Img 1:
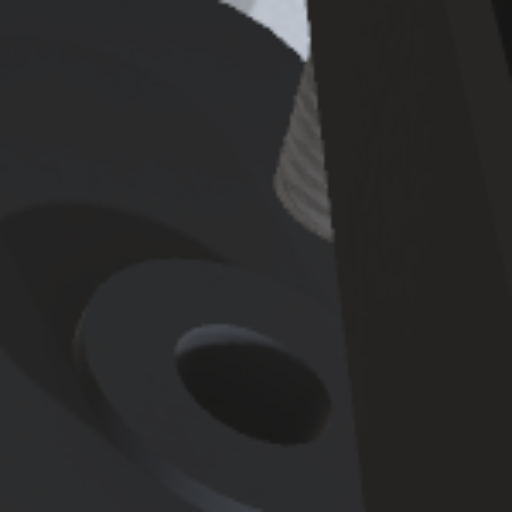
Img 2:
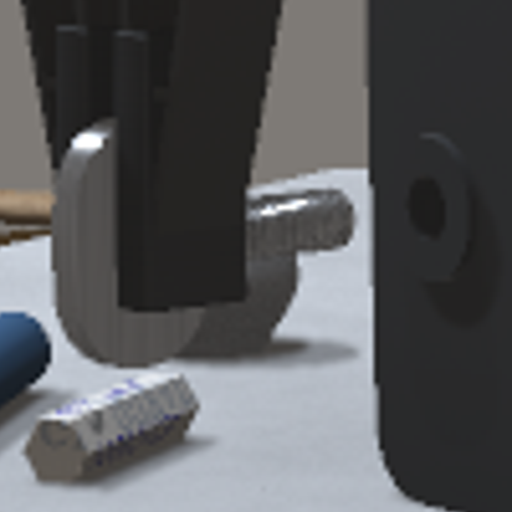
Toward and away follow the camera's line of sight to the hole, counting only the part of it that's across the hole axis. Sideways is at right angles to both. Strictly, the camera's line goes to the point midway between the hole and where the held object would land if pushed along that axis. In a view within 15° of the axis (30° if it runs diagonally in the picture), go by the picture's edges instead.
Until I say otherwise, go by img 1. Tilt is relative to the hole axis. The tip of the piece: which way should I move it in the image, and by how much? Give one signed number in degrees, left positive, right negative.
7°
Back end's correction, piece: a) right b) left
a
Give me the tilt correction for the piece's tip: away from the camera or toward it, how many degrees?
Toward the camera, 7°
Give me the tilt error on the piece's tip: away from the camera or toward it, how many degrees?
Away from the camera, 7°
